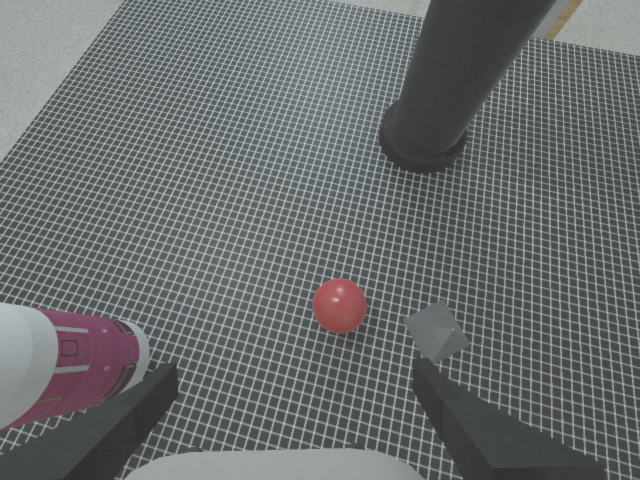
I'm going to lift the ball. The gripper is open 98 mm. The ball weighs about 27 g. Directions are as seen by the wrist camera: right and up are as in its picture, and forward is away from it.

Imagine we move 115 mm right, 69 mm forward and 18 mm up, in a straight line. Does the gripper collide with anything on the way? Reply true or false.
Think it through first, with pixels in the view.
Path of the gripper's tip: [295, 376] to [480, 299]
Height above the table: 130 mm to 73 mm
Nothing is in the way.
Answer: false
